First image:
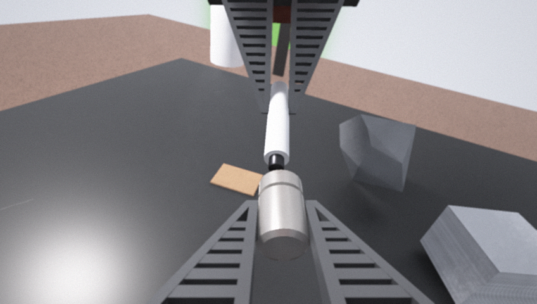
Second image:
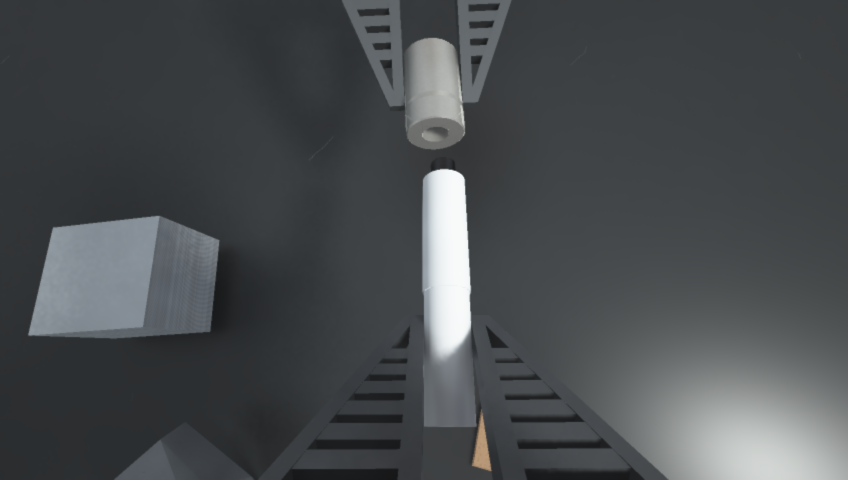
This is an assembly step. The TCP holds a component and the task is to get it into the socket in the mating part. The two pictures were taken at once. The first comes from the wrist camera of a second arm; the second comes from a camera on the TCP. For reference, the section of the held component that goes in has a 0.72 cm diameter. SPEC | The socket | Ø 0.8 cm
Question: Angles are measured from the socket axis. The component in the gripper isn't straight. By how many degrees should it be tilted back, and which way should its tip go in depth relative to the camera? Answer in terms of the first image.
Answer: 8°, tip toward the camera
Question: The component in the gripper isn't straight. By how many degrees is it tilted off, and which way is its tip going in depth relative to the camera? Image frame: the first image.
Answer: 8°, tip away from the camera
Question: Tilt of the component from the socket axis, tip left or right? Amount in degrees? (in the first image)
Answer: 3° left
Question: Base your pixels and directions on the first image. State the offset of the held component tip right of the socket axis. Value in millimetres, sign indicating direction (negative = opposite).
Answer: -1.5
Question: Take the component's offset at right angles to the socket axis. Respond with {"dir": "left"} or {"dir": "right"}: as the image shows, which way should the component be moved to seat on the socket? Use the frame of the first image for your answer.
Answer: {"dir": "right"}
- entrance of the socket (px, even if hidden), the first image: [280, 185]
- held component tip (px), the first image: [276, 168]
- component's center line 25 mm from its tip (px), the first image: [277, 132]
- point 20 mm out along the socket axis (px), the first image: [278, 155]
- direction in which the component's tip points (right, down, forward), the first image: [-0.05, 0.70, -0.71]
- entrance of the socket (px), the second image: [435, 134]
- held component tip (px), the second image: [443, 164]
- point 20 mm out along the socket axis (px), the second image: [440, 195]
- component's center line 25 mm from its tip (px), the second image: [445, 241]
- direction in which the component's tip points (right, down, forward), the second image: [0.00, -0.89, 0.45]
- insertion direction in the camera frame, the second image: [-0.05, -0.95, 0.32]
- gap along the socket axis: 10.1 mm
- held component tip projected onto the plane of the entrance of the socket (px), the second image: [440, 133]
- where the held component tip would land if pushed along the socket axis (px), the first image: [276, 184]
